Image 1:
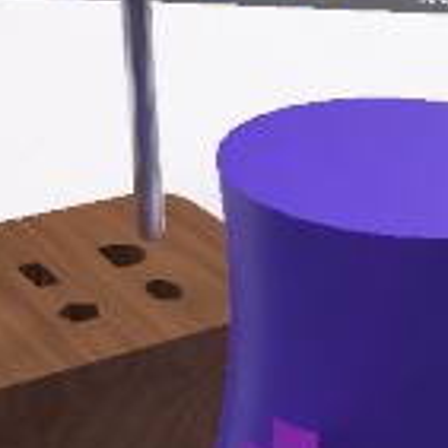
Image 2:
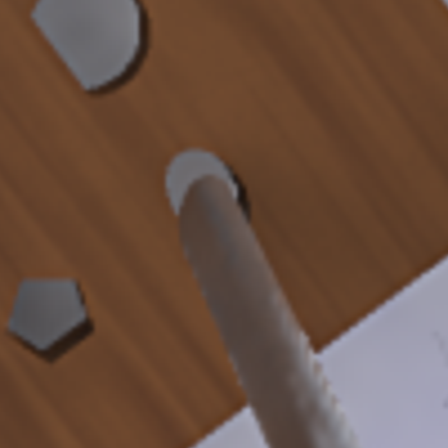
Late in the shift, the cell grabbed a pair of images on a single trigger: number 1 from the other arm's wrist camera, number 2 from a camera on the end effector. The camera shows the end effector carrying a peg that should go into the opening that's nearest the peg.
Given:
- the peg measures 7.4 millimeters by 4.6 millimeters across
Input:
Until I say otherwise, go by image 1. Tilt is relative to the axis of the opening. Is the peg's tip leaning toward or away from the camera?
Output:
It's leaning away from the camera.
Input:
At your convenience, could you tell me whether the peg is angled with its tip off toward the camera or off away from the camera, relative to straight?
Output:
Away
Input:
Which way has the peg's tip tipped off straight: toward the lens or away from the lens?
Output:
Away from the lens, by 9°.
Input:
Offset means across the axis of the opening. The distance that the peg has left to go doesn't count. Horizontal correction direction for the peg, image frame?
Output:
right
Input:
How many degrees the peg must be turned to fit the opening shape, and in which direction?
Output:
35° counterclockwise
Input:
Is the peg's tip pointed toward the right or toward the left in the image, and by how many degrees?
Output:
Toward the right, 2°
